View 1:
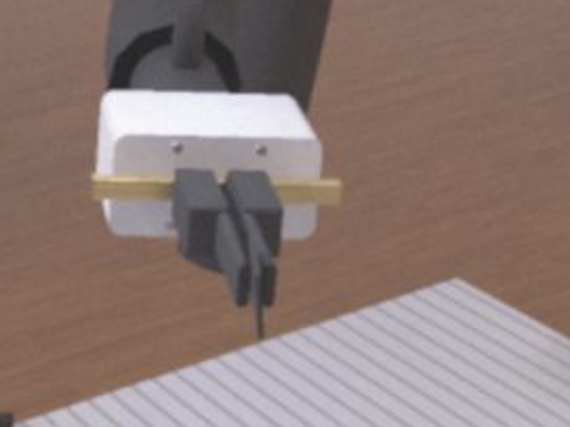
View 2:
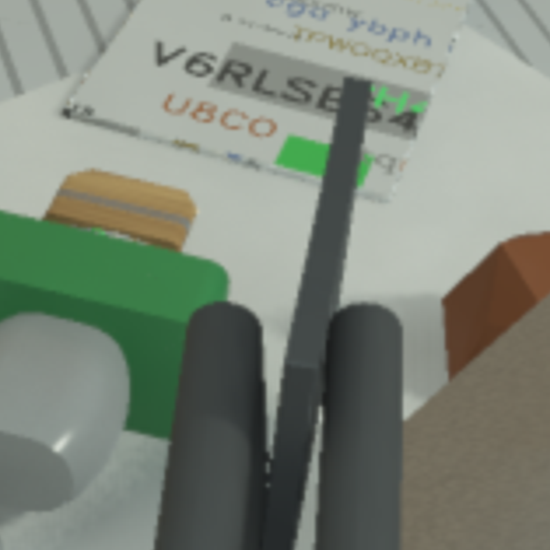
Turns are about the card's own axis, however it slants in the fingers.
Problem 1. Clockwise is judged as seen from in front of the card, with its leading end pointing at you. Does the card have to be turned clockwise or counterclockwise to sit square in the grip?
Clockwise
